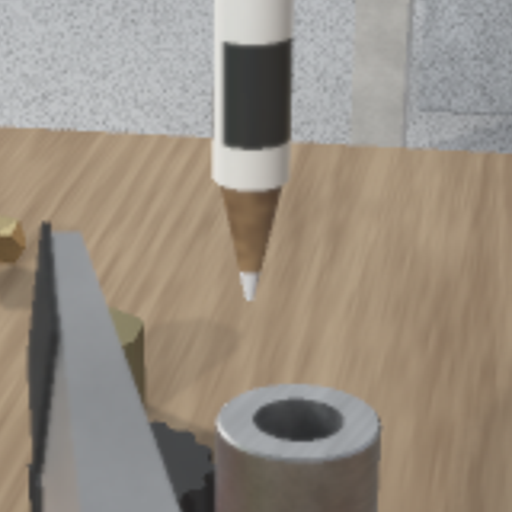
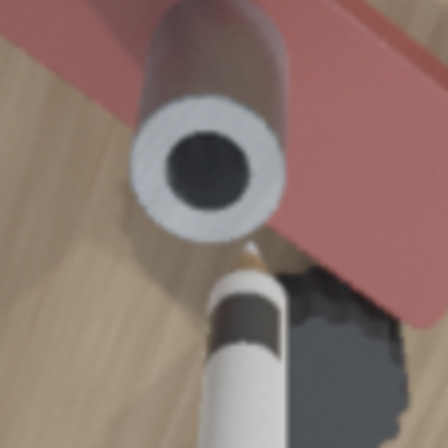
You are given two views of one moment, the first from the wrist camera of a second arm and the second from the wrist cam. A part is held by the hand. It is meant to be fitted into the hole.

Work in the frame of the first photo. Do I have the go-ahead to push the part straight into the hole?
No. Move the part 6.6 mm right and 1.6 mm closer to the camera. Then push it straight in.
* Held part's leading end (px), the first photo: (249, 299)
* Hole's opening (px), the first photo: (298, 419)
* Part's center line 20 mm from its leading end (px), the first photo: (251, 151)
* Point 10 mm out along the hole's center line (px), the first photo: (300, 351)
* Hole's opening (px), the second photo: (207, 171)
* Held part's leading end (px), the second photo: (250, 246)
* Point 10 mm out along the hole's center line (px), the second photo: (204, 202)
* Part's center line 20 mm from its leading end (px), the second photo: (247, 318)
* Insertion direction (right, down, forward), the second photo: [-0.05, -0.61, 0.79]
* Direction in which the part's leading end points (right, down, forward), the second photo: [-0.05, -0.61, 0.79]
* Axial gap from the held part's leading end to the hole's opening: 16.5 mm
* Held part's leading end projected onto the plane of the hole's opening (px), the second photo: (252, 193)
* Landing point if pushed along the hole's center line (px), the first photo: (248, 412)

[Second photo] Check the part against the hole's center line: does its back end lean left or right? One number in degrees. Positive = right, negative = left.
0
